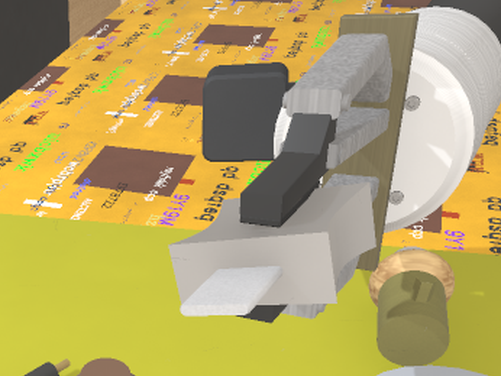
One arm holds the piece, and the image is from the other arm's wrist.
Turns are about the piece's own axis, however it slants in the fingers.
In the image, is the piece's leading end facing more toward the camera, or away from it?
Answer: Toward
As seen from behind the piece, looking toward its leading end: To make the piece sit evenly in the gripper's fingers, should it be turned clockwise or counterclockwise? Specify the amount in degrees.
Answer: Counterclockwise, 13.0 degrees
